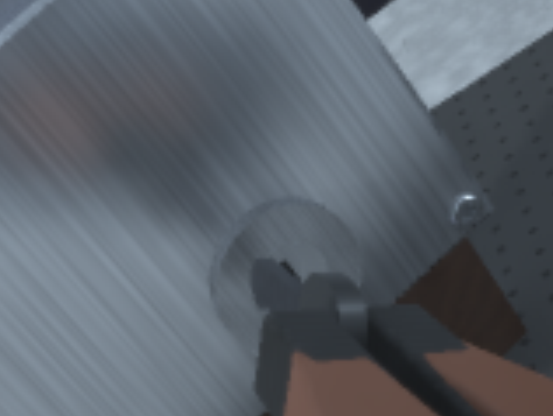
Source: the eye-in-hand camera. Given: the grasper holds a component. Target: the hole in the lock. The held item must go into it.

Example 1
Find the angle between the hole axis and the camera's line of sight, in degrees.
29 deg
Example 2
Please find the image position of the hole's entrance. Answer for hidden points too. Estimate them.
[291, 281]
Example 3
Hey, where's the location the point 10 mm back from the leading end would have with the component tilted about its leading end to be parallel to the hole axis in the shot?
[278, 297]
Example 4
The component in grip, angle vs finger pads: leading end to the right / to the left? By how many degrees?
Right, 5 deg
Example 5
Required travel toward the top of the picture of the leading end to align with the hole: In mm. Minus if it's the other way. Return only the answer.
-2.3
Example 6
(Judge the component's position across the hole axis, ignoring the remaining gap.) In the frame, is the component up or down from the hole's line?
It's up from the line in the frame.
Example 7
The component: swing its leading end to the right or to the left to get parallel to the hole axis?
Left
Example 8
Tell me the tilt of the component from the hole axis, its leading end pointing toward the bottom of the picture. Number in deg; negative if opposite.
5
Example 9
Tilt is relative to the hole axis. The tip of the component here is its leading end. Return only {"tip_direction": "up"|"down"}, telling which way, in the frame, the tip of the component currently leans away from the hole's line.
{"tip_direction": "down"}
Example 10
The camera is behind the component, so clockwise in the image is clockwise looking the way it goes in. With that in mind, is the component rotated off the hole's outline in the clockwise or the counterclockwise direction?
It's rotated off in the clockwise direction.
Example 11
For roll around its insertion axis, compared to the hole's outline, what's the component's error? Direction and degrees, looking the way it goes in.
Clockwise 42°
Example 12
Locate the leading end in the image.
[258, 276]
